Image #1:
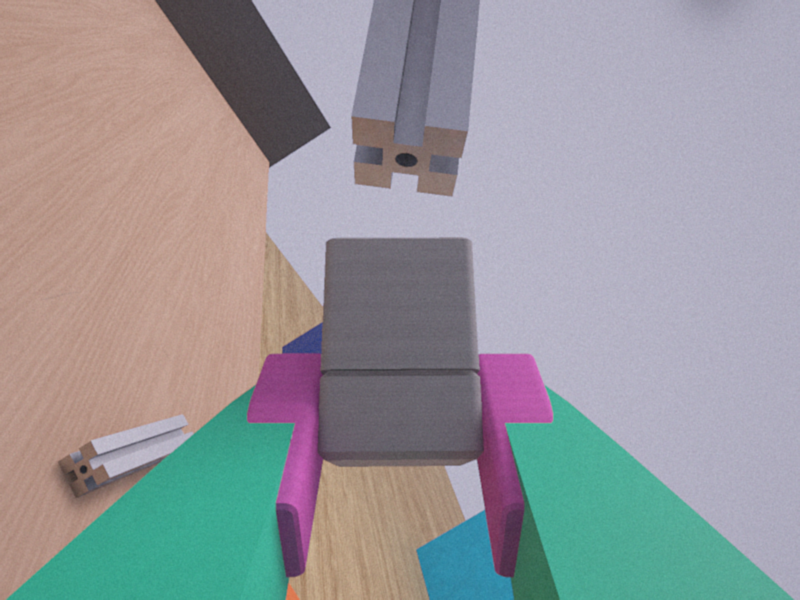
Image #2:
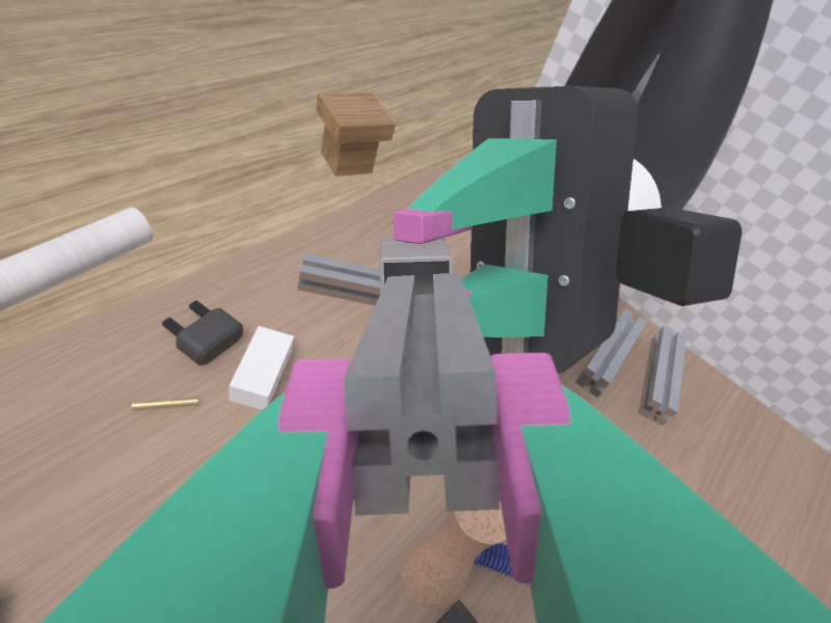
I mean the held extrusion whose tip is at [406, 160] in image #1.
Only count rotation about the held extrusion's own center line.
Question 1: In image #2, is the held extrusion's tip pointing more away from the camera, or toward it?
Away
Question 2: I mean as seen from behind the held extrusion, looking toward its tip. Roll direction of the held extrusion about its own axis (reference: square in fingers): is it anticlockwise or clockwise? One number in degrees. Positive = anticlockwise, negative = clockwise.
1.6
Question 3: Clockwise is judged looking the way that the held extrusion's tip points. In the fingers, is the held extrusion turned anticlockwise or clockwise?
Anticlockwise
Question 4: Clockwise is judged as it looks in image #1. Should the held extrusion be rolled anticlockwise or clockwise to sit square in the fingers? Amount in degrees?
1.6° anticlockwise
